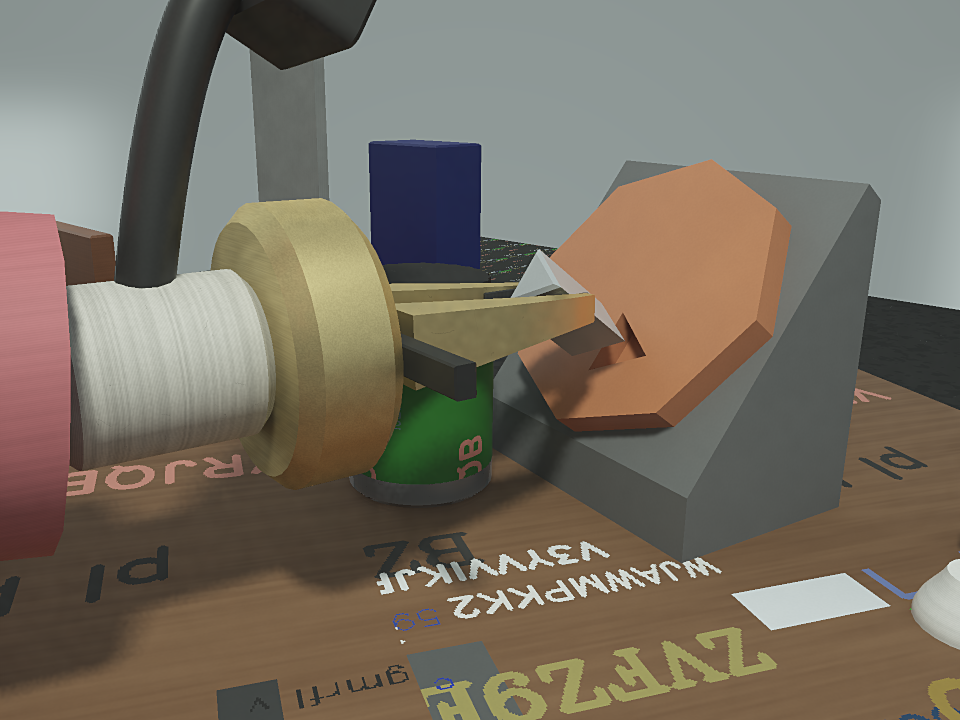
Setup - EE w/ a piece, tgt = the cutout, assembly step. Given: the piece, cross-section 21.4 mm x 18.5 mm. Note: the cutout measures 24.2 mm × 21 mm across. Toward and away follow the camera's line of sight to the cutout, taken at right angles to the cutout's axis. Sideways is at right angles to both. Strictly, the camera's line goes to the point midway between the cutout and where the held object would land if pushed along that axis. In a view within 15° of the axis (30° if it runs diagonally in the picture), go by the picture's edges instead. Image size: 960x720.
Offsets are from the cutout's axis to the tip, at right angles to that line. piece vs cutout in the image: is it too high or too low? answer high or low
low
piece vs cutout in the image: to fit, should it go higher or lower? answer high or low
high
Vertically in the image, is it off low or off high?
Low
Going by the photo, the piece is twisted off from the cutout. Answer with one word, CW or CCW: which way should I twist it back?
CW
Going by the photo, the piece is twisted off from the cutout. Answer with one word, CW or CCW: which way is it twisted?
CCW
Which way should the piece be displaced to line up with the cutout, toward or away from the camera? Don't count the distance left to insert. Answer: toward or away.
toward
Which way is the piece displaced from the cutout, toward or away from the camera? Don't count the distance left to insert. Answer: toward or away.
away
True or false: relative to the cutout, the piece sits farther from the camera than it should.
True
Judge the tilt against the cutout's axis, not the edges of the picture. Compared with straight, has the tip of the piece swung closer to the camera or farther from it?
farther
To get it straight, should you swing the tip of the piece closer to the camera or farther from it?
closer
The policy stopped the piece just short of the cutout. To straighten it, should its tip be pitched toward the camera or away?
Its tip should be pitched toward the camera.
